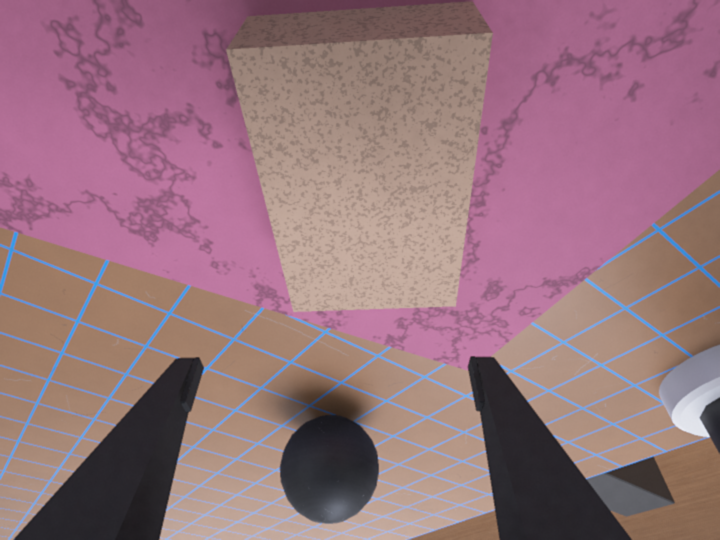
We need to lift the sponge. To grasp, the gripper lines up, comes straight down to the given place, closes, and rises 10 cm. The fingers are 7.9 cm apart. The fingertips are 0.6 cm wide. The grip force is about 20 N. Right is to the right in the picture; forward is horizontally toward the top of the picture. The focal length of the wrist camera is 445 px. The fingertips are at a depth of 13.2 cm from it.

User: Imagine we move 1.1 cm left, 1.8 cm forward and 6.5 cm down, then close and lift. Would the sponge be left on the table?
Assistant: Yes

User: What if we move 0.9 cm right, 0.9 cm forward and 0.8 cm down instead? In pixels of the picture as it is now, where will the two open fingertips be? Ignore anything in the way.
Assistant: (231, 320) and (500, 319)

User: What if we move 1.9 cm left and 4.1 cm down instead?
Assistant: (179, 266) and (397, 264)
